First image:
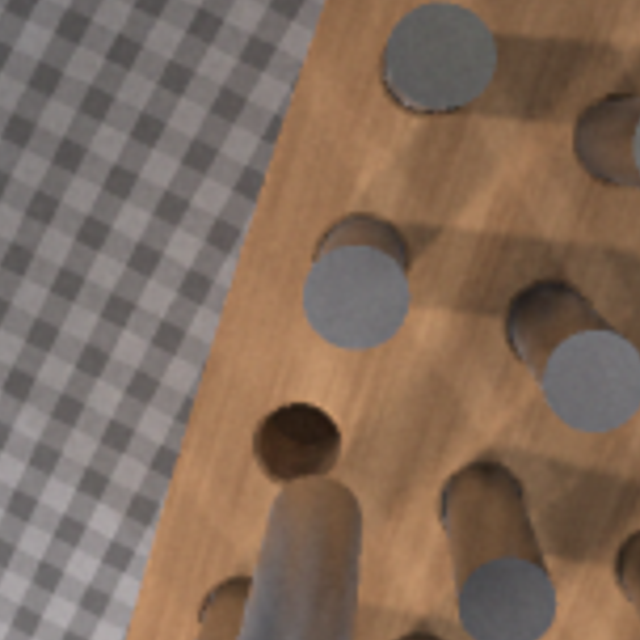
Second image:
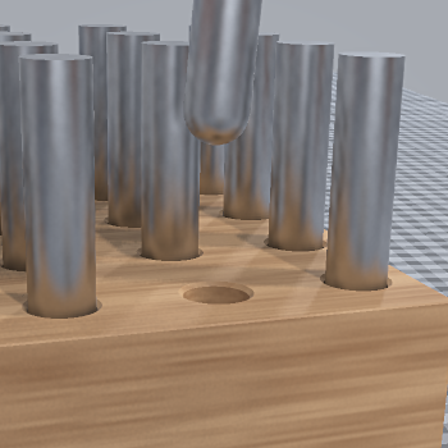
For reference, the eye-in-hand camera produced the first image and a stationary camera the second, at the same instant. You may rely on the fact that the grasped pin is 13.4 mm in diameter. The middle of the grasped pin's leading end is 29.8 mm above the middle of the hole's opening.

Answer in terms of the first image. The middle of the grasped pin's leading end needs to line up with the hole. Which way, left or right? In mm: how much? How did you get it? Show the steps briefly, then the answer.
Tip at (318, 505), hole at (299, 444)
Gap along the axis ≈ 29.8 mm
Pushed straight in, it lands at (326, 455)
Its miss has a component of 26.8 px right
Scale that way ≈ 6.07 px/mm
Offset = 26.8 / 6.07 = 4.4 mm
Answer: left, 4.4 mm

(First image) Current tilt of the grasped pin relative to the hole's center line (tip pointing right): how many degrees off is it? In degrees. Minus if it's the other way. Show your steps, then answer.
Tip at (318, 505)
30 mm back along its center line: (304, 593)
If it were straight, that would be at (307, 574)
The difference has a component of 3.7 px left
At about 8.09 px/mm, that's 3.7 / 8.09 = 0.5 mm
Its back end leans asin(0.5 / 30) = 1° that way, so its tip points right
Answer: +1

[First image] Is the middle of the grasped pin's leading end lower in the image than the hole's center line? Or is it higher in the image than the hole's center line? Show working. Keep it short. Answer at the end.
Tip at (318, 505), hole at (299, 444)
Gap along the axis ≈ 29.8 mm
Pushed straight in, it lands at (326, 455)
Its miss has a component of 11.0 px down in the image
Scale that way ≈ 5.9 px/mm
Offset = 11.0 / 5.9 = 1.9 mm
Answer: lower

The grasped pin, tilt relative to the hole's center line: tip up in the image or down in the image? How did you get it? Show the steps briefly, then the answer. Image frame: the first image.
Tip at (318, 505)
30 mm back along its center line: (304, 593)
If it were straight, that would be at (307, 574)
The difference has a component of 19.9 px down in the image
At about 7.68 px/mm, that's 19.9 / 7.68 = 2.6 mm
Its back end leans asin(2.6 / 30) = 5° that way, so its tip points up in the image
Answer: up
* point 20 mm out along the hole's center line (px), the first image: (291, 476)
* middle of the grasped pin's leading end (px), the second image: (213, 144)
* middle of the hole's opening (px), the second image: (216, 292)
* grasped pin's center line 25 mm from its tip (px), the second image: (226, 15)
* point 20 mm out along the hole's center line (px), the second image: (218, 197)
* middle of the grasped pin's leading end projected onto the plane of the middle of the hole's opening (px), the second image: (210, 285)
